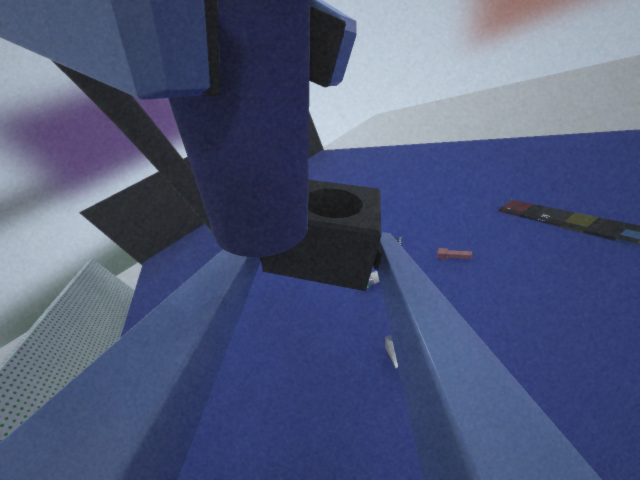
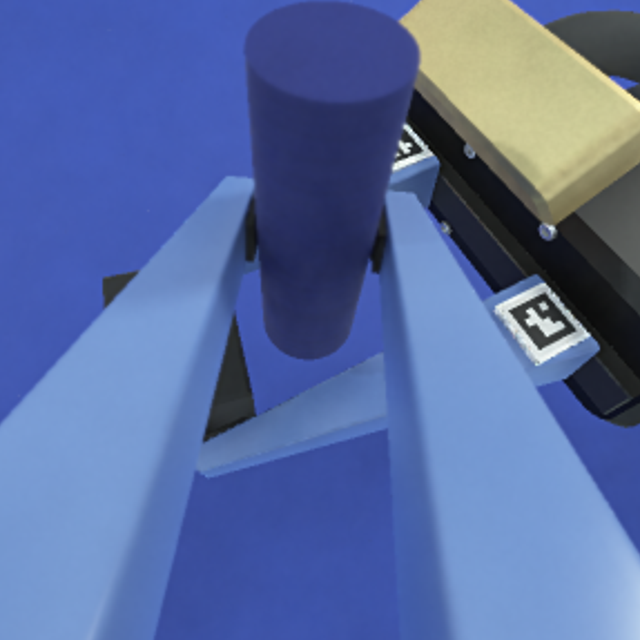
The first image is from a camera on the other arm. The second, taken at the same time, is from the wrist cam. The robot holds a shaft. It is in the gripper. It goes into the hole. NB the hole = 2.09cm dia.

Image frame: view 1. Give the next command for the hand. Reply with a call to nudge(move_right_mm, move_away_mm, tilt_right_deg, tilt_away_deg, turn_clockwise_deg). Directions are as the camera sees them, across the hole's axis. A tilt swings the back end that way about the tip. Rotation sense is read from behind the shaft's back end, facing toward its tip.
nudge(19.4, 26.1, 0, 0, 0)
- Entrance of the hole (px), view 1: (333, 201)
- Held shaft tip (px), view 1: (262, 226)
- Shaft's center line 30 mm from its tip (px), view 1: (237, 54)
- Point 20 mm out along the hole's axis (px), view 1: (338, 141)
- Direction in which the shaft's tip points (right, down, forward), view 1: [-0.04, 0.78, 0.63]
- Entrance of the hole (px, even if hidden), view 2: (175, 317)
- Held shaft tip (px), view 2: (308, 317)
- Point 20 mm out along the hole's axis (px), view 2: (159, 274)
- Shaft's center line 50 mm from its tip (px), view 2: (321, 165)
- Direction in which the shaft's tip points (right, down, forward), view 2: [-0.05, 0.60, 0.79]
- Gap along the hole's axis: 8 mm
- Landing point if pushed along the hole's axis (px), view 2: (306, 331)
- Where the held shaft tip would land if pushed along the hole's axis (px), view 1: (266, 251)
